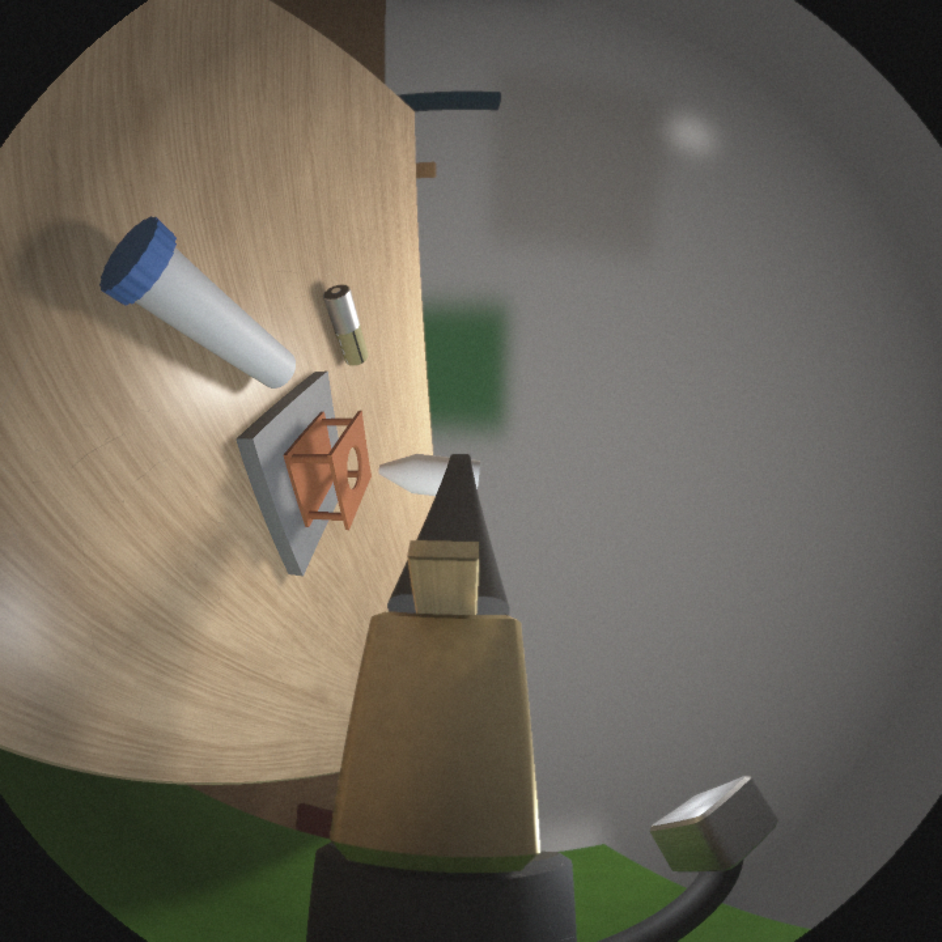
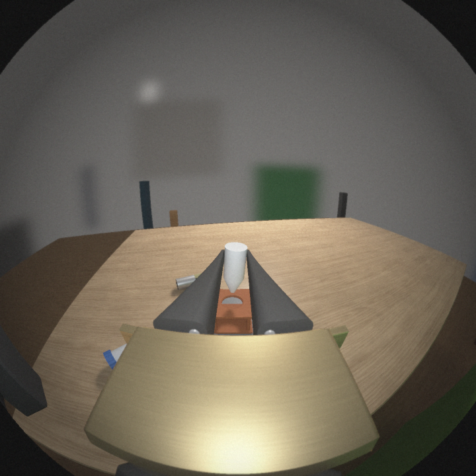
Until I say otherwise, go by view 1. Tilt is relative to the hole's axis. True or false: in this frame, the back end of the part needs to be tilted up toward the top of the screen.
True
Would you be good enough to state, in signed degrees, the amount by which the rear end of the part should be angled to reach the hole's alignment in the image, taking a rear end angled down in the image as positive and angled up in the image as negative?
-5°
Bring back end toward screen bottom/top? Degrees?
Toward screen top, 5°
